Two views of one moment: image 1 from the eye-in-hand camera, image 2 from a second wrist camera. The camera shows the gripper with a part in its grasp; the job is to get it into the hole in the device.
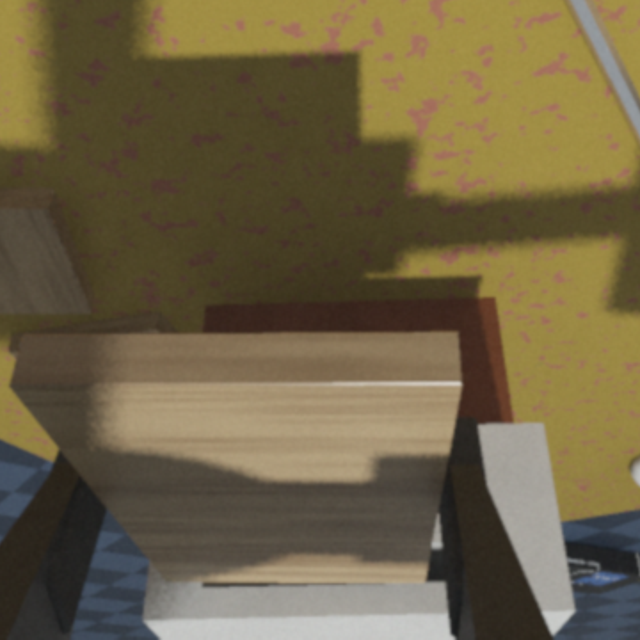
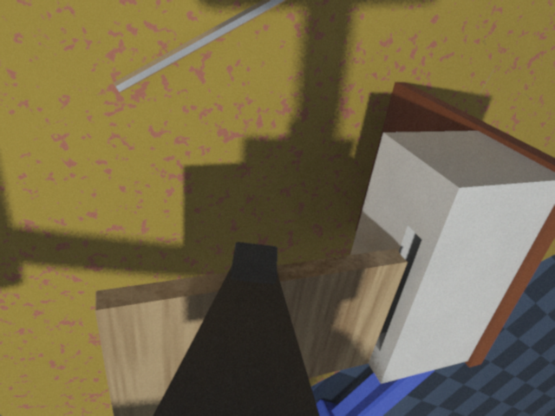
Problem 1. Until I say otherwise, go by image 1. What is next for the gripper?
Move the part 6.1 mm right and 0.7 mm toward the top of the picture. Then slide it straight in.
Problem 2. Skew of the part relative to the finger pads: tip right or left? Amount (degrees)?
Right, 1 deg
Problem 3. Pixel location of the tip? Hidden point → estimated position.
(295, 565)
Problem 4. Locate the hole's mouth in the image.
(331, 564)
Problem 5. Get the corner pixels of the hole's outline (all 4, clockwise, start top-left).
(204, 547), (457, 541), (461, 581), (201, 587)
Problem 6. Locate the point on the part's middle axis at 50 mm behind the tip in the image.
(265, 462)
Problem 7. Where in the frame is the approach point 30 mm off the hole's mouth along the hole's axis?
(324, 511)
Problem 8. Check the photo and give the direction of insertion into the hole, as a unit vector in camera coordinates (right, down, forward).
[0.03, 0.60, 0.80]
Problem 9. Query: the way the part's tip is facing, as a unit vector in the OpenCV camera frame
[0.04, 0.60, 0.80]
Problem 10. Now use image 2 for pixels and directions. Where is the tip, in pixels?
(381, 310)
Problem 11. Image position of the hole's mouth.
(392, 293)
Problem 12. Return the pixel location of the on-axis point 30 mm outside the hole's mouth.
(302, 309)
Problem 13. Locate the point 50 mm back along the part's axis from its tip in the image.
(222, 341)
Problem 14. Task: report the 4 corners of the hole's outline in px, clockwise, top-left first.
(407, 225), (422, 239), (379, 351), (369, 335)
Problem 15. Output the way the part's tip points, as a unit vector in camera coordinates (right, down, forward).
[0.94, -0.08, 0.34]
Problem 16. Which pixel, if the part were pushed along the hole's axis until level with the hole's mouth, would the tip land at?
(388, 309)
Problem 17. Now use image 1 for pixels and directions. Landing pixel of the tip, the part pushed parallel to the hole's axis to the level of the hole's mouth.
(296, 569)
